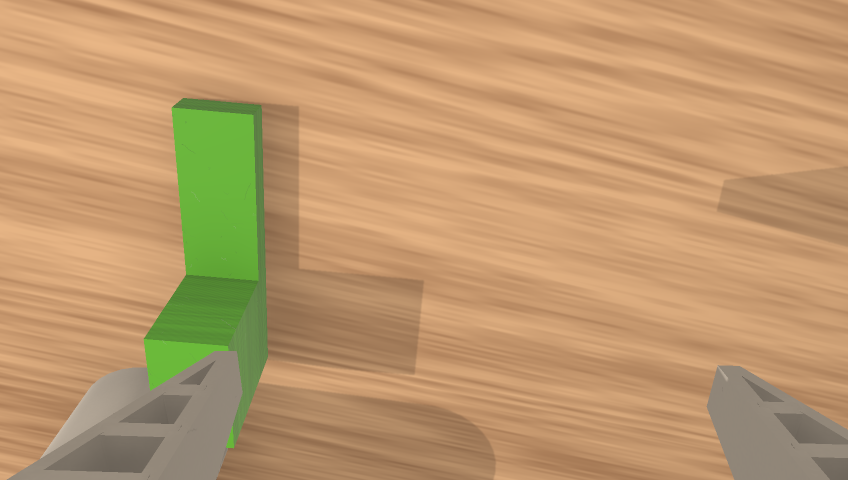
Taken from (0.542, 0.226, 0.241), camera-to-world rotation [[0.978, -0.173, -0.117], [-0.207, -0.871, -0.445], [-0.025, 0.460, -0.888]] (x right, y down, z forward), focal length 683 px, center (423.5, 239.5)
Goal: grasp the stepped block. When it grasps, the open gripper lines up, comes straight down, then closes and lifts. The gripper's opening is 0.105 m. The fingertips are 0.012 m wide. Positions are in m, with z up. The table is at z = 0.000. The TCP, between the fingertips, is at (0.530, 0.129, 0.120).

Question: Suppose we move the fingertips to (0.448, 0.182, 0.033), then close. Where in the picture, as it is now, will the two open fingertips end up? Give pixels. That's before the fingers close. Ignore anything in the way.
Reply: (13, 102) and (344, 110)

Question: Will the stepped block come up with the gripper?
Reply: No
